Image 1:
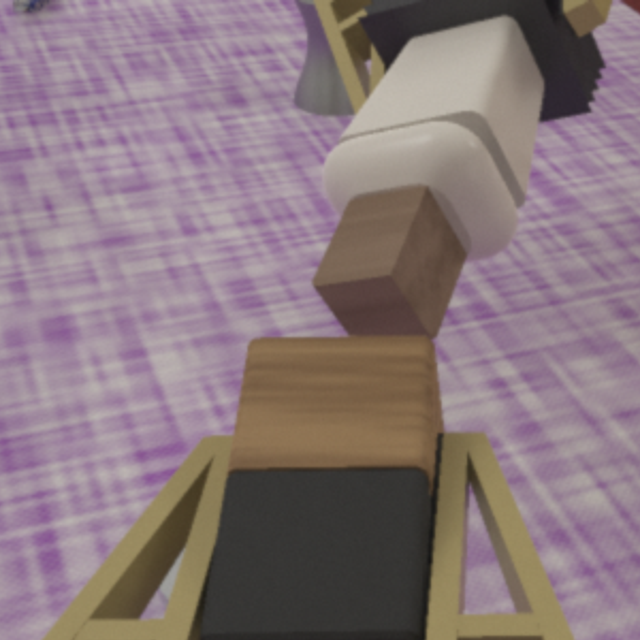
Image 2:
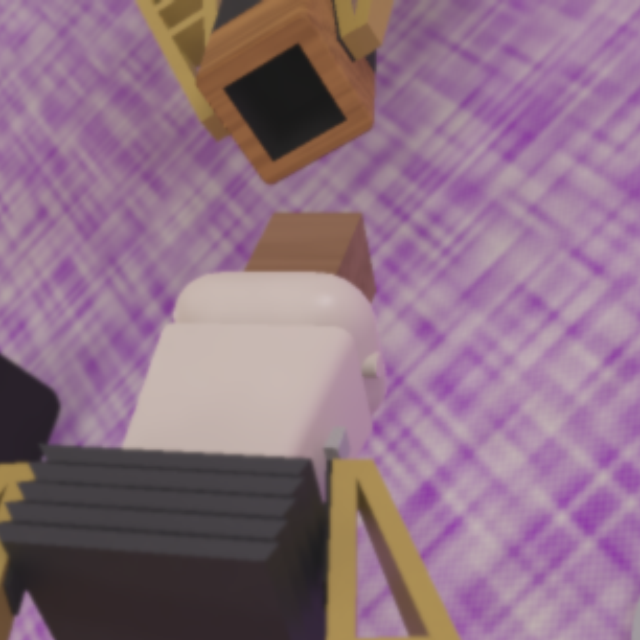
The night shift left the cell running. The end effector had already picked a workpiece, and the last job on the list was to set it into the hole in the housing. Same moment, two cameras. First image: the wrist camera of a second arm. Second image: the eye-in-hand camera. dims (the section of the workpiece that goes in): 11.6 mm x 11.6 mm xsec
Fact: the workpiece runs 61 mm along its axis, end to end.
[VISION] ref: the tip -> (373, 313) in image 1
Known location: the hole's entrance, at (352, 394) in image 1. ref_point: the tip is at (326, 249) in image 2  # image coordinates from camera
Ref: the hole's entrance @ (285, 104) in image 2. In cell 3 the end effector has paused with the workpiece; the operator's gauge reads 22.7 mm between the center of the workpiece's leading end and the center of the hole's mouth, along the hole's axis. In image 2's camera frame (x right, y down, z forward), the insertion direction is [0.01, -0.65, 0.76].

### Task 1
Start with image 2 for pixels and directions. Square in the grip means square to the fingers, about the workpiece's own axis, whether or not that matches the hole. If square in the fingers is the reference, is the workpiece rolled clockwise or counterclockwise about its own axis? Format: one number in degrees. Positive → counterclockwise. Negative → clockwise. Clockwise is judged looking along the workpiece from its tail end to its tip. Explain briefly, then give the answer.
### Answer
Across its tip, its midline runs from (286, 249) to (368, 249)
Square in the fingers, that would run from (285, 244) to (369, 255)
So it's rolled about 8° counterclockwise
Answer: 8

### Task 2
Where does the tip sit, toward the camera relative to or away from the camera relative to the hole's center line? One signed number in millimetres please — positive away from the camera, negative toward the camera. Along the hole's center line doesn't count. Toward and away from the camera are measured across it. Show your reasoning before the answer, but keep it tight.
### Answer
Image 2: tip at (326, 249), hole at (285, 104)
Image 1: tip at (373, 313), hole at (352, 394)
Let g be the gap along the axis, d the offset away from image 2's camera, and s the offset to the right in image 2
s ≈ 7.9 mm
In image 2 it looks 16.2 mm out along the axis: 0.39 g + 0.92 d - 0.05 s = 16.2
In image 1 it looks 10.1 mm out along the axis: 0.77 g - 0.4 d - 0.5 s = 10.1
Solving: g = 22.6 mm, d = 8.4 mm
Answer: 8.4

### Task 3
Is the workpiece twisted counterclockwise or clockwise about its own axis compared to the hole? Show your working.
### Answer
Across its tip, its midline runs from (286, 249) to (368, 249)
Matched to the hole, that would run from (292, 263) to (362, 235)
So it's rolled about 23° clockwise
Answer: Clockwise

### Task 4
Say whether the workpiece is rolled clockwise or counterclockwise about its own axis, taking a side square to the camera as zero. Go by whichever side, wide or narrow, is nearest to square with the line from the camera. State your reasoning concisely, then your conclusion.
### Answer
Across its tip, its midline runs from (286, 249) to (368, 249)
Square to the camera, that would run from (287, 231) to (366, 268)
So it's rolled about 30° counterclockwise
Answer: Counterclockwise

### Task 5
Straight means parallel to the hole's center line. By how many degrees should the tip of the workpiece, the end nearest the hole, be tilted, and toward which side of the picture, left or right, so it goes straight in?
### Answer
11° to the left

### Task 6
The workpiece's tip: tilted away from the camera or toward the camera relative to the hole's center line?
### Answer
Toward

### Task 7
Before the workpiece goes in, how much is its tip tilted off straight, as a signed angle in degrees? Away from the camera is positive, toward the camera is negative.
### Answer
-8°
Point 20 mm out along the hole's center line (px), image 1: (365, 259)
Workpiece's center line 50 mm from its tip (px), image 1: (477, 62)
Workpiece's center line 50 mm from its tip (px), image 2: (199, 537)
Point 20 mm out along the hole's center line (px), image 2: (273, 169)
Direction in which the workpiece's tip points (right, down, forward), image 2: [0.22, -0.71, 0.66]
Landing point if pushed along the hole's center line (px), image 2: (334, 170)
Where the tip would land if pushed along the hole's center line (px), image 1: (360, 461)

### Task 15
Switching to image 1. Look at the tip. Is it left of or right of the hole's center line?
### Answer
Right

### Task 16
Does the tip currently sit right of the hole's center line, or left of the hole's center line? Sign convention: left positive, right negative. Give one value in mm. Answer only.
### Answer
-1.5
